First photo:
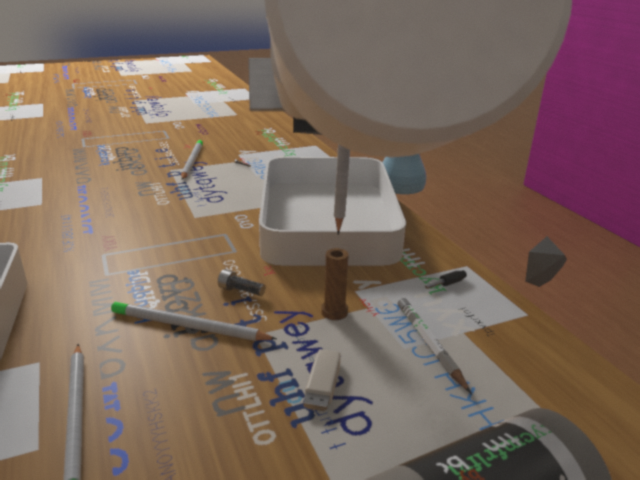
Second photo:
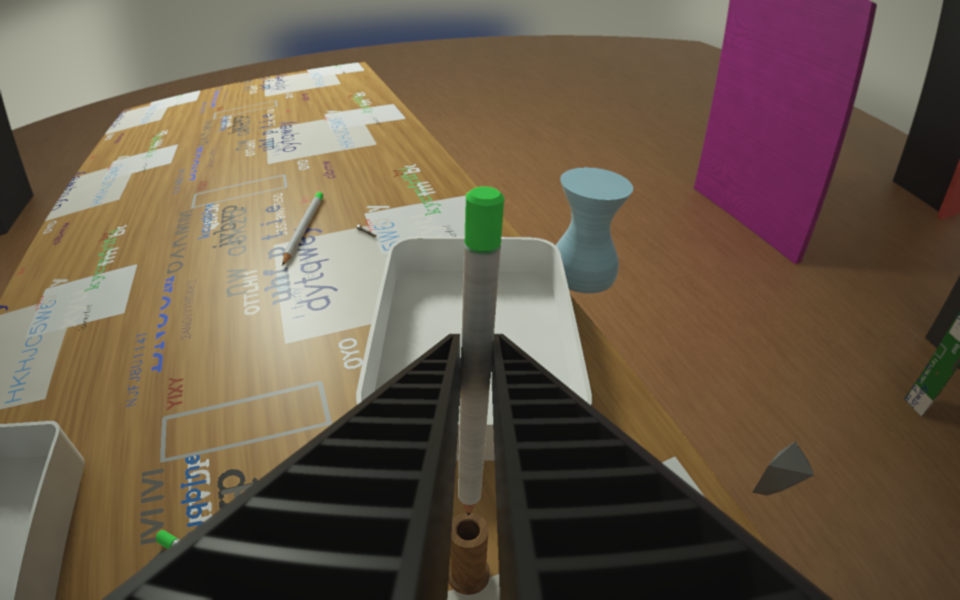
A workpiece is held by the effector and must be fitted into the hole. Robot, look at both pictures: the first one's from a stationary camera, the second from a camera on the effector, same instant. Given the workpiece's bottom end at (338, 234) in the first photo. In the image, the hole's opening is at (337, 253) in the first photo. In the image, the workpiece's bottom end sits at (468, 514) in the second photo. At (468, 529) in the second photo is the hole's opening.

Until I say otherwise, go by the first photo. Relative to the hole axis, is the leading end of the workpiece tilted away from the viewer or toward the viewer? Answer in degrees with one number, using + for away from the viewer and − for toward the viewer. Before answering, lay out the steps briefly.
If it were straight, the workpiece would be seen about 62° from end-on
It's seen about 63° from end-on
Its upper end leans 63 - 62 = 1° away from the viewer, so its leading end points toward the viewer
Final answer: -1
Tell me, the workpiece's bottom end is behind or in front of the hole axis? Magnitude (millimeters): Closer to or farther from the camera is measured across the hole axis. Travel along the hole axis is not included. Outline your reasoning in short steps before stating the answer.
The first photo: leading end at (338, 234), hole at (337, 253)
The second photo: leading end at (468, 514), hole at (468, 529)
Let g be the gap along the axis, d the offset away from the first photo's camera, and s the offset to the right in the first photo
s ≈ 0.2 mm
In the first photo it looks 13.1 mm out along the axis: 0.87 g + 0.5 d = 13.1
In the second photo it looks 5.7 mm out along the axis: 0.45 g + 0.89 d - 0.08 s = 5.7
Solving: g = 16.0 mm, d = -1.7 mm
Final answer: in front, 1.7 mm
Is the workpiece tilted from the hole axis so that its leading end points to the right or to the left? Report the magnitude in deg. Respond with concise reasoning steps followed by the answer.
Leading end at (338, 234)
50 mm back along its center line: (342, 165)
If it were straight, that would be at (341, 166)
The difference has a component of 1.7 px to the right
At about 1.55 px/mm, that's 1.7 / 1.55 = 1.1 mm
Its upper end leans asin(1.1 / 50) = 1° that way, so its leading end points to the left
Final answer: left, 1°
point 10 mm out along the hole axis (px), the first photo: (337, 241)
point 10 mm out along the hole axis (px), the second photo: (468, 518)
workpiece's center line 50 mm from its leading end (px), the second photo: (472, 432)
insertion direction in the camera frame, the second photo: [-0.02, 0.78, 0.62]
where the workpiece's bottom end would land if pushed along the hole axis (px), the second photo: (468, 533)
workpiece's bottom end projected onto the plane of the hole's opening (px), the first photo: (337, 254)
